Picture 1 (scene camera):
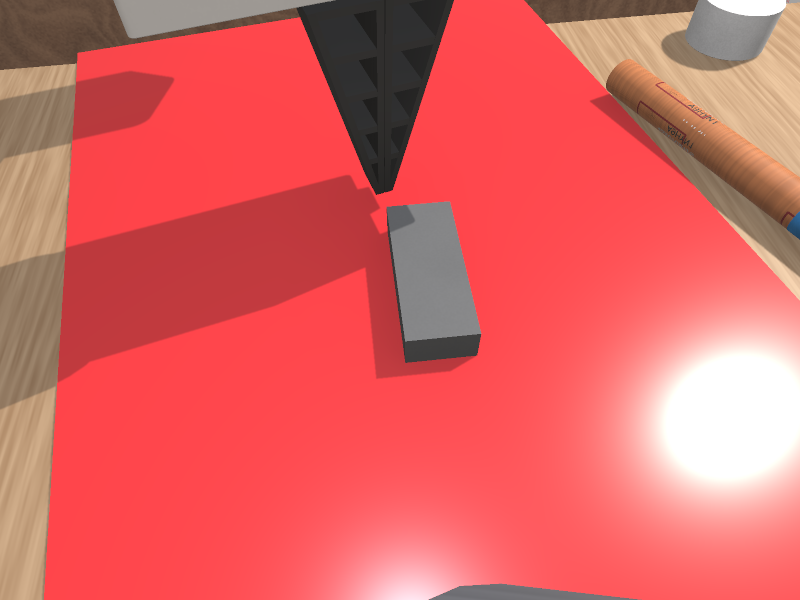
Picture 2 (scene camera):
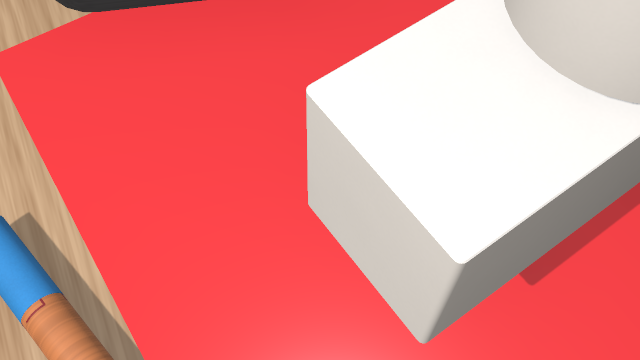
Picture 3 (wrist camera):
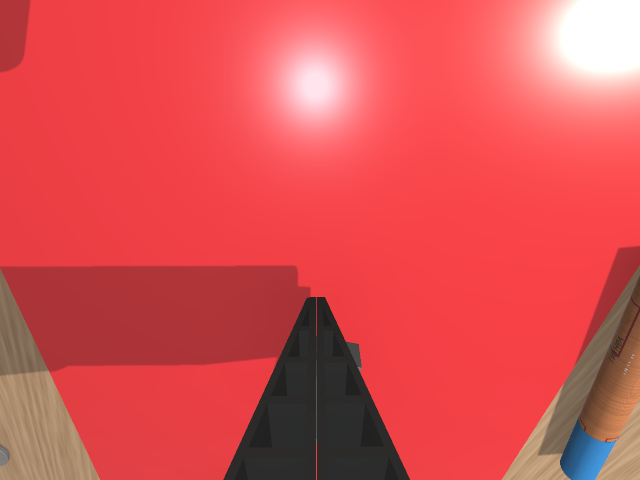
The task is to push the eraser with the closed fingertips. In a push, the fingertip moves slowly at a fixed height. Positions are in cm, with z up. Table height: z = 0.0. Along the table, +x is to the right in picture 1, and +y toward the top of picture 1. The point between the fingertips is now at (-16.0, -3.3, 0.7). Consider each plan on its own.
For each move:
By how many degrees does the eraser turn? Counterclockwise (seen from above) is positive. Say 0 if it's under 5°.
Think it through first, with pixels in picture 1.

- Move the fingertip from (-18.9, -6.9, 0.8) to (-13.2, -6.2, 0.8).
Center of mass: (429, 276)
Path: (292, 249) to (457, 234)
Looking along the push, its line passes 1.6 cm left of the center of mass.
Pushing on the left turns it clockwise.
Answer: -46

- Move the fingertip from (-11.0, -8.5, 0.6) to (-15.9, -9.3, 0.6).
Center of mass: (429, 276)
Path: (525, 289) to (379, 309)
Looking along the push, its line passes 1.0 cm left of the center of mass.
Pushing on the left turns it clockwise.
Answer: -53
